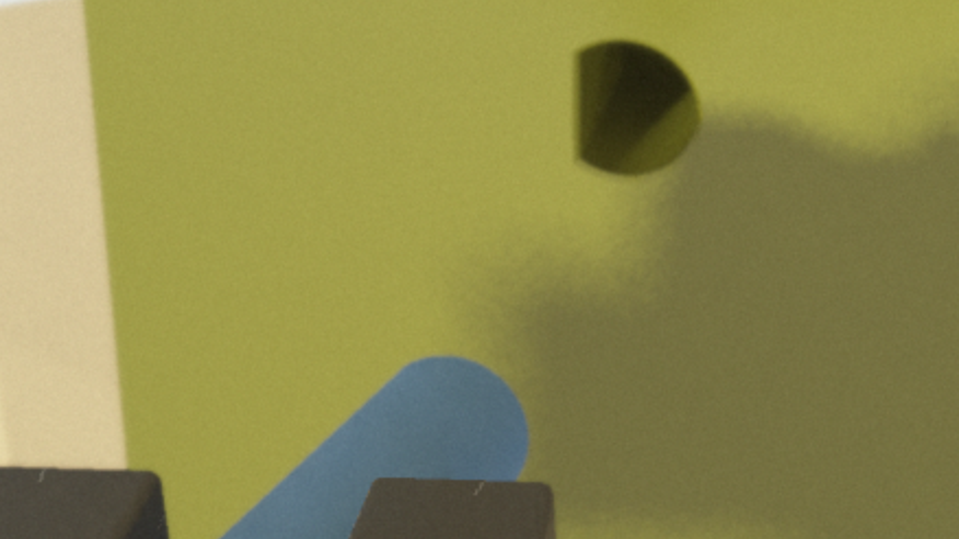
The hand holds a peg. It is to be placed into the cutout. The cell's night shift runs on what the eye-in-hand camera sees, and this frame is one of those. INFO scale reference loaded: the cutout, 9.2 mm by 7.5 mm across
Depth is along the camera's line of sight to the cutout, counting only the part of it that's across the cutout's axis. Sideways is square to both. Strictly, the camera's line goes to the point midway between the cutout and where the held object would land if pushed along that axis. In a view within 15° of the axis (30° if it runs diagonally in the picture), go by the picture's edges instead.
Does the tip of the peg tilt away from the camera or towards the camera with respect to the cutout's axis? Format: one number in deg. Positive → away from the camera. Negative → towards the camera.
8
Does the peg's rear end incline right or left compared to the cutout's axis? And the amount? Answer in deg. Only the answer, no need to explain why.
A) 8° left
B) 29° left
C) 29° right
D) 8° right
A
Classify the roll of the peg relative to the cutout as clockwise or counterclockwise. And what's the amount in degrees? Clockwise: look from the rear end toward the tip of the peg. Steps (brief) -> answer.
Across its tip, its midline runs from x=389, y=426 to x=512, y=437
Matched to the cutout, that would run from x=389, y=425 to x=512, y=438
So it's rolled about 1° counterclockwise
Answer: Counterclockwise, 1°
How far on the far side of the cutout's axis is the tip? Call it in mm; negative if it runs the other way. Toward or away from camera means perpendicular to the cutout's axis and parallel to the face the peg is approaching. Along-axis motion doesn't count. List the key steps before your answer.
Tip at x=450, y=432, cutout at x=623, y=111
Gap along the axis ≈ 29.6 mm
Pushed straight in, it lands at x=574, y=176
Its miss has a component of 79.4 px away from the camera
Scale that way ≈ 14.42 px/mm
Offset = 79.4 / 14.42 = 5.5 mm
Answer: 5.5
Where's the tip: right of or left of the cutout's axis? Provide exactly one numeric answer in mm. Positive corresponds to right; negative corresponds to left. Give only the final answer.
-1.1
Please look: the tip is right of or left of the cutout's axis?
Left
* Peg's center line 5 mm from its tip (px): x=414, y=471
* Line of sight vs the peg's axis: 29°
